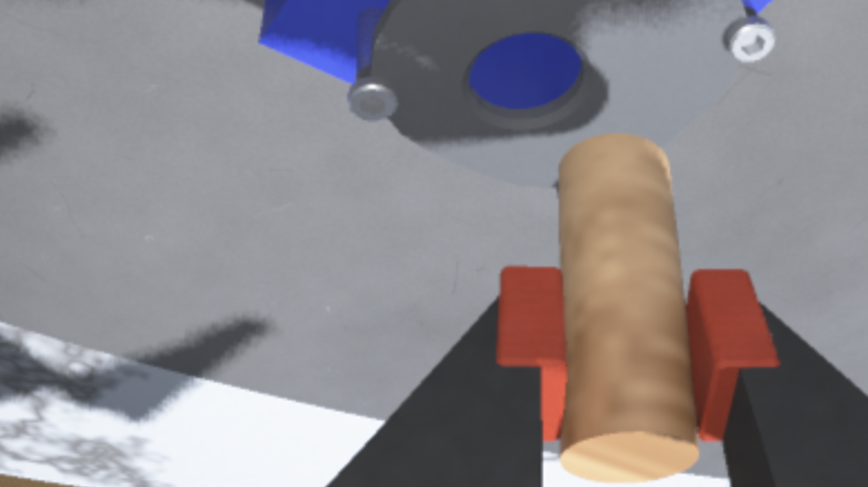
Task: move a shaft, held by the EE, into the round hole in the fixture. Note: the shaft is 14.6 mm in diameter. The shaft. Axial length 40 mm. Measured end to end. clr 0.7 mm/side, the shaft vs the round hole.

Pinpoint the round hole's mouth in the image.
(527, 83)

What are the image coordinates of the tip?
(613, 171)

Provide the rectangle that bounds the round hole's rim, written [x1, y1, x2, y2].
[469, 38, 585, 124]

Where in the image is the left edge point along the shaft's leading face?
(558, 178)

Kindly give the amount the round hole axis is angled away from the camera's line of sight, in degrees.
43°

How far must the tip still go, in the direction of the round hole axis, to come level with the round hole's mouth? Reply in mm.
14.5 mm

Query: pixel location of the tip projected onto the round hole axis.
(542, 160)

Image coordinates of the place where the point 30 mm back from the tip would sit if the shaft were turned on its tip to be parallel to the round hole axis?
(661, 374)

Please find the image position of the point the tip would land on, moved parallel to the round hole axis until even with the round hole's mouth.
(594, 95)

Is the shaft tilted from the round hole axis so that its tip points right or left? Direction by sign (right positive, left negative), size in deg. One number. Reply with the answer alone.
8

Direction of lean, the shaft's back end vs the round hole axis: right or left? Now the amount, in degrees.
left, 8°

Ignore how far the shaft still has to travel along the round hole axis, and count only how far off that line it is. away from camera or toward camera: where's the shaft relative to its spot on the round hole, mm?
away from camera, 5.2 mm

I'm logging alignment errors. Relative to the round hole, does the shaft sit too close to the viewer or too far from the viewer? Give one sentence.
It sits too far from the viewer.
